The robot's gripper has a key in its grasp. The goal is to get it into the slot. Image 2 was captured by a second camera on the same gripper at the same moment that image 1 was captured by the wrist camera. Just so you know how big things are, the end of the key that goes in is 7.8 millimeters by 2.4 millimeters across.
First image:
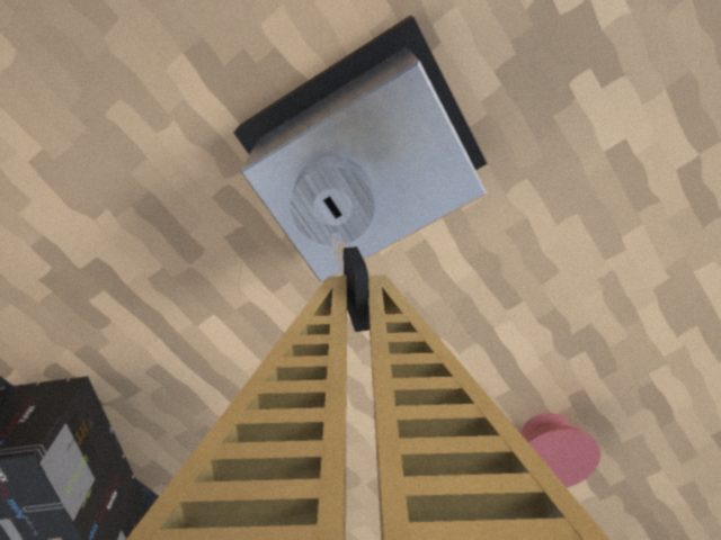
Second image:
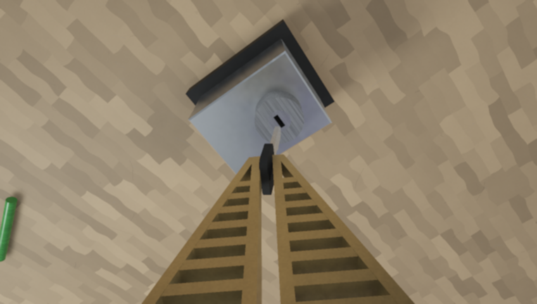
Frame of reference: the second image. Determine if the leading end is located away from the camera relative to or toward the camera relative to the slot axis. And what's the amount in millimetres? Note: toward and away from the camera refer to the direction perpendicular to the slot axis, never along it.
2.9 mm toward

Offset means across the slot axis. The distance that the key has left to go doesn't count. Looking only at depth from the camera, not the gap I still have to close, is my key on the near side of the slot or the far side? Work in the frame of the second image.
It's on the near side.

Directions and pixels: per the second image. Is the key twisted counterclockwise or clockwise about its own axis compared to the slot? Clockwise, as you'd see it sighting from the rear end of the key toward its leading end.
Clockwise

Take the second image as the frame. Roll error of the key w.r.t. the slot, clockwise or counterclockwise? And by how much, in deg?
30° clockwise

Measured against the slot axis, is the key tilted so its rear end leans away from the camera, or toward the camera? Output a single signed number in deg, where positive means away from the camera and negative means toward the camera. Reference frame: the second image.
3

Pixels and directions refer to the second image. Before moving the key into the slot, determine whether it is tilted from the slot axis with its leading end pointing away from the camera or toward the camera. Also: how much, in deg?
3° toward

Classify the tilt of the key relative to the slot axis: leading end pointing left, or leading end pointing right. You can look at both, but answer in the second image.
Right

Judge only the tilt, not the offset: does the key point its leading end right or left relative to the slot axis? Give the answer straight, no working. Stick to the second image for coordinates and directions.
Right

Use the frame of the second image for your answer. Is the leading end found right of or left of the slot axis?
Left

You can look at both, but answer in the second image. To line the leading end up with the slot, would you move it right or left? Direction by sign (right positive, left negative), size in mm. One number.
1.0
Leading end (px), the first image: (335, 238)
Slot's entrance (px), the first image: (332, 207)
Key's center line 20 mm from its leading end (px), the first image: (345, 262)
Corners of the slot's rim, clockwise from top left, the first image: (322, 200), (330, 195), (342, 215), (335, 219)
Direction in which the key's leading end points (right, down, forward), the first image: [-0.19, -0.40, 0.90]
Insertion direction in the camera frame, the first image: [-0.02, -0.46, 0.89]
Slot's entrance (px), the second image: (279, 121)
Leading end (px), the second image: (278, 130)
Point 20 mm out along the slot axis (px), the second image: (281, 135)
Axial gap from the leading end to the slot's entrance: 19.9 mm
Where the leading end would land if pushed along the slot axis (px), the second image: (277, 116)
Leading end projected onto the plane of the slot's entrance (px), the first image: (336, 215)

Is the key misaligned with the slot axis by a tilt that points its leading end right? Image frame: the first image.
No

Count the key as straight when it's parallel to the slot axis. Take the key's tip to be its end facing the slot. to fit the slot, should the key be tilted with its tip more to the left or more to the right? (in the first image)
right
